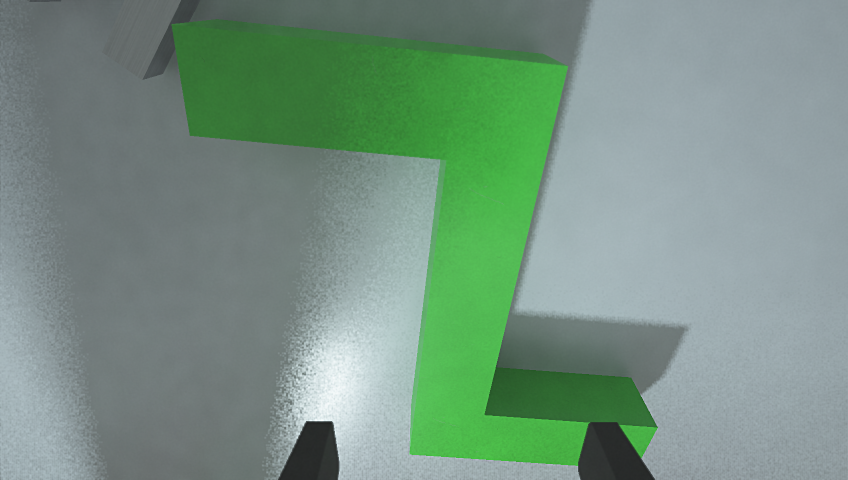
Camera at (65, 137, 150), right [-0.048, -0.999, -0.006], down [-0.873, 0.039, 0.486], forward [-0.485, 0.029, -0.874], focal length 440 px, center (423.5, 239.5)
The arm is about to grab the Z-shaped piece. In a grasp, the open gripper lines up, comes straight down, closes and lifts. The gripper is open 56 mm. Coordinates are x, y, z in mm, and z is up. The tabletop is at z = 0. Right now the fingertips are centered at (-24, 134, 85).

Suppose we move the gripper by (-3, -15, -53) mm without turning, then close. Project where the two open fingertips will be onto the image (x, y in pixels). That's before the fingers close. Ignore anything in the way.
(410, 306) and (577, 307)

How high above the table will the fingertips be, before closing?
32 mm

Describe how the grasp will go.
The fingers miss it, and close on air.

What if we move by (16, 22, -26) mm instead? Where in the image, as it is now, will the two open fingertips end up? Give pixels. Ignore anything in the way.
(263, 318) and (476, 318)
